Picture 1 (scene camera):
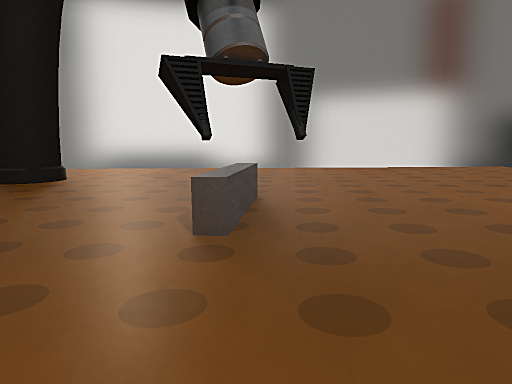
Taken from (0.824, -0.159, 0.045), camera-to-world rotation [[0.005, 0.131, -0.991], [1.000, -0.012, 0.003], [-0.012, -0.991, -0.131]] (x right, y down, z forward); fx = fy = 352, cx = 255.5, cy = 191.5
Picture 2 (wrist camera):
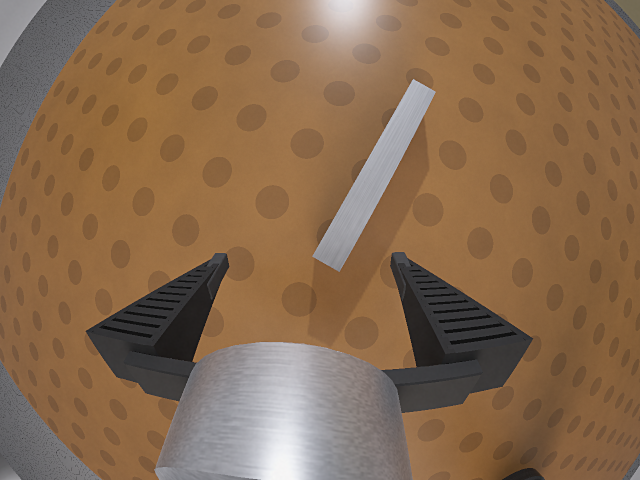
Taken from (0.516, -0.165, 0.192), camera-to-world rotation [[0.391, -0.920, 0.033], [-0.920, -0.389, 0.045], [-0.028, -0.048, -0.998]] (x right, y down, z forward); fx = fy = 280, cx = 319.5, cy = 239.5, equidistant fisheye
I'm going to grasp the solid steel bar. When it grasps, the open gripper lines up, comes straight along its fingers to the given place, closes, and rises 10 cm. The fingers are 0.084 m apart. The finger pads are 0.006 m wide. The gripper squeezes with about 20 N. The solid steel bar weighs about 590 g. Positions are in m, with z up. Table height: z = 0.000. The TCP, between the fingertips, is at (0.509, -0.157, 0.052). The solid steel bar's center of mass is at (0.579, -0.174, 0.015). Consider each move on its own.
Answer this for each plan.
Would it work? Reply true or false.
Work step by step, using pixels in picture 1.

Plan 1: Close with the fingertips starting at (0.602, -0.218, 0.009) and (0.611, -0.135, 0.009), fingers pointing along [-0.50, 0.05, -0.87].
Open fingertips: (162, 204) and (295, 205)
Their height above the table: 0.009 m
Way in: clear.
The fingers overlap it by 0.026 m from their tips.
Width at the pads: 0.017 m
Once gripped, the pads press on it head-on.
Weight: about 590 g
Center of mass: (233, 189)
The pads can hold that.
Answer: true

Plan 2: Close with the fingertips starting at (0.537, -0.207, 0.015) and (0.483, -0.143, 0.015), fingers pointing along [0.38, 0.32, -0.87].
Open fingertips: (196, 183) and (271, 176)
Their height above the table: 0.015 m
Way in: clear.
The fingers overlap it by 0.006 m from their tips.
They meet a corner or a slope.
That's too steep for friction to hold.
Answer: false

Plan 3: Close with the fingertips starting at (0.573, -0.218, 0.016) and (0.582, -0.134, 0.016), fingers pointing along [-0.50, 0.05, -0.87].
Open fingertips: (173, 187) and (291, 187)
Their height above the table: 0.016 m
Way in: clear.
The fingers overlap it by 0.018 m from their tips.
Width at the pads: 0.018 m
Once gripped, the pads press on it head-on.
Weight: about 590 g
Center of mass: (233, 189)
The pads can hold that.
Answer: true

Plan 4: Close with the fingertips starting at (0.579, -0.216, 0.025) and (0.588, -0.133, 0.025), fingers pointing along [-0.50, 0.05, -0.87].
Open fingertips: (173, 175) and (294, 174)
Their height above the table: 0.025 m
Way in: clear.
The fingers overlap it by 0.007 m from their tips.
Width at the pads: 0.017 m
Once gripped, the pads press on it head-on.
Weight: about 590 g
Center of mass: (233, 189)
The pads can hold that.
Answer: true

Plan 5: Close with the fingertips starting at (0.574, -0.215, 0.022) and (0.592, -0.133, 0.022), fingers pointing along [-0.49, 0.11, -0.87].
Open fingertips: (177, 178) and (295, 179)
Their height above the table: 0.022 m
Way in: clear.
The fingers overlap it by 0.010 m from their tips.
Width at the pads: 0.018 m
Once gripped, the pads press on it about 5° from head-on.
Weight: about 590 g
Center of mass: (233, 189)
The pads can hold that.
Answer: true

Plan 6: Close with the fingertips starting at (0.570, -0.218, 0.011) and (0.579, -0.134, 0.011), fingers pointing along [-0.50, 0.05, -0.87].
Open fingertips: (174, 193) and (291, 193)
Their height above the table: 0.011 m
Way in: clear.
The fingers overlap it by 0.023 m from their tips.
Width at the pads: 0.018 m
Once gripped, the pads press on it head-on.
Weight: about 590 g
Center of mass: (233, 189)
The pads can hold that.
Answer: true
